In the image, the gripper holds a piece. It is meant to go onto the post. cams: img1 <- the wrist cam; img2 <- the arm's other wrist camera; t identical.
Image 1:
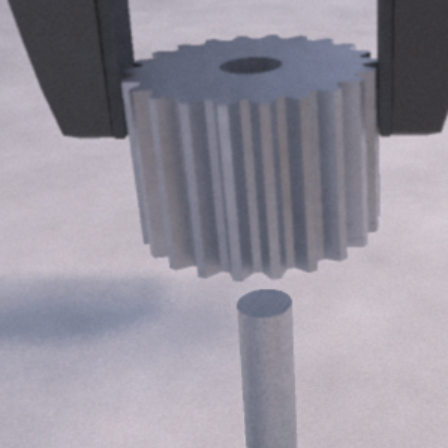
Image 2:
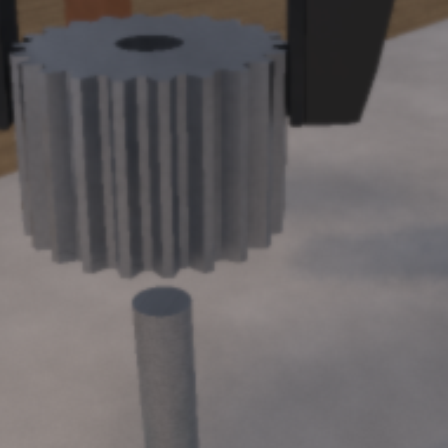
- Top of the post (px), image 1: (264, 303)
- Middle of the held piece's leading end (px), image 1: (262, 220)
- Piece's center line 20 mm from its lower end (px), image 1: (252, 77)
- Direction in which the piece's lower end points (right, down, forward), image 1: [0.03, 0.93, 0.37]
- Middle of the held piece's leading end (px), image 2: (153, 217)
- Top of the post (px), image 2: (161, 301)
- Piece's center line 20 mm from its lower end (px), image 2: (149, 56)
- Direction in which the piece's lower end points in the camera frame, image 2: [-0.01, 0.94, 0.34]
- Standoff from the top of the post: 12.3 mm
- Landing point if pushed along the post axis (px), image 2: (159, 304)
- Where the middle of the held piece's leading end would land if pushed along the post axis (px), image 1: (266, 299)
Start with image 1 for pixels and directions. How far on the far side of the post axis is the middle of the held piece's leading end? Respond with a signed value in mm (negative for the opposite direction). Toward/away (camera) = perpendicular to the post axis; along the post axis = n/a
0.8
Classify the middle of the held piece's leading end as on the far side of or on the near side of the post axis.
Far side
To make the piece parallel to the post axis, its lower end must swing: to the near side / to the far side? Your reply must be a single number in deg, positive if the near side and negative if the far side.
0.8
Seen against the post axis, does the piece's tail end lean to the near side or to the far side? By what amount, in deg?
Near side, 0.8 deg
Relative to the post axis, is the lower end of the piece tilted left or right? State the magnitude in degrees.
Right, 1.3 deg
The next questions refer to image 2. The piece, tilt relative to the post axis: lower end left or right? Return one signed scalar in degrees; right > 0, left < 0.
-1.3
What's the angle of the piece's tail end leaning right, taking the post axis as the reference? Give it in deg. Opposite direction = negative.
1.3
